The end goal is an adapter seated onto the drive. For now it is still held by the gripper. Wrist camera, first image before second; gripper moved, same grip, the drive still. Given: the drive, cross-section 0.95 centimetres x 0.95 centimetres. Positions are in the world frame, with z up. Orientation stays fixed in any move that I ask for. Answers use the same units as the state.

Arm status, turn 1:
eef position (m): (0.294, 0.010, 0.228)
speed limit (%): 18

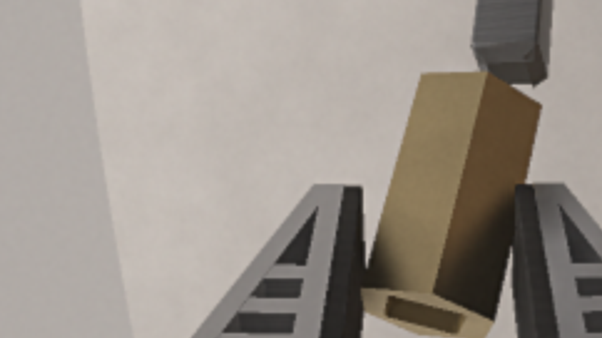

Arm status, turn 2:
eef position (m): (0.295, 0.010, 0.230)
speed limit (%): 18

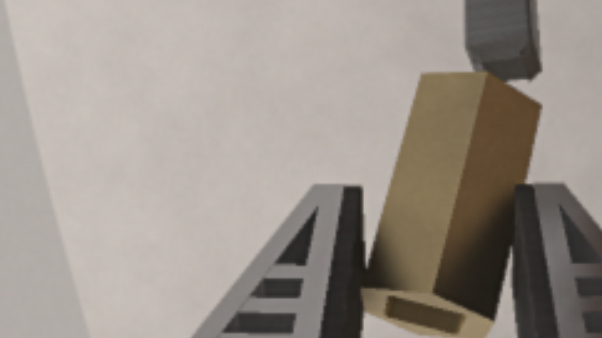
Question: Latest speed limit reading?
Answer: 18%
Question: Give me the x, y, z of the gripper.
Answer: (0.295, 0.010, 0.230)
